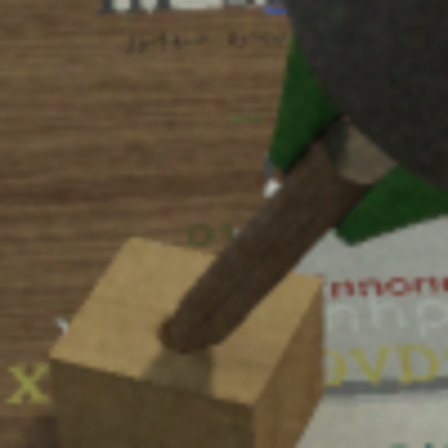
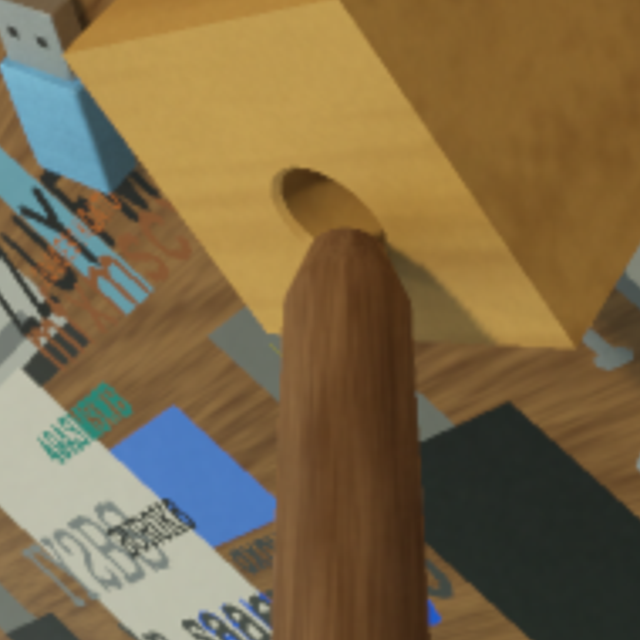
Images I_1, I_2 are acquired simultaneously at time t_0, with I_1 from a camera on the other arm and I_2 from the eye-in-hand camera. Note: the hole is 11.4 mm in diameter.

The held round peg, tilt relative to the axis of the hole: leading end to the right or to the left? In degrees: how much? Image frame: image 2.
24° left

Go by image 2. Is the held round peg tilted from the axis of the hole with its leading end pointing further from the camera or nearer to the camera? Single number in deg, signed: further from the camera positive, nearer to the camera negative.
+24

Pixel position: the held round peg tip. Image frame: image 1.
(190, 332)

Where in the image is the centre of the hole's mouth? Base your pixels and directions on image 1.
(186, 330)

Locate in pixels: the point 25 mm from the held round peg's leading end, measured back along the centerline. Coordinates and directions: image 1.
(244, 273)

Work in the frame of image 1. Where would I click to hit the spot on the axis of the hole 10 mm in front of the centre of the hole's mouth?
(183, 289)

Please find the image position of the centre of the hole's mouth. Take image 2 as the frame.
(328, 219)

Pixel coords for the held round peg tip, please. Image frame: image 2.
(346, 256)

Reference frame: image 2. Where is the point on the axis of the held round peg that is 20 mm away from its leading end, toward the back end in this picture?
(348, 431)

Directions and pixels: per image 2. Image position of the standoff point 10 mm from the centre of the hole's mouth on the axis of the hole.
(268, 297)

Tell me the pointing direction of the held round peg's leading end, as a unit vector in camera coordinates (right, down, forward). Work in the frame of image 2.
[0.11, -0.53, 0.84]

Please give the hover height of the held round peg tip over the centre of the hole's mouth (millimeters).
2.1

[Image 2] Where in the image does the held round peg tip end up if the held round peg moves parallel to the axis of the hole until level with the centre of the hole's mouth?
(358, 241)

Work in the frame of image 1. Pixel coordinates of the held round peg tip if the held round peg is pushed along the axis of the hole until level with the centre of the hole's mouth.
(191, 341)

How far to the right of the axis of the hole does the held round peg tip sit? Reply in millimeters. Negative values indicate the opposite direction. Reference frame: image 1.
+0.6
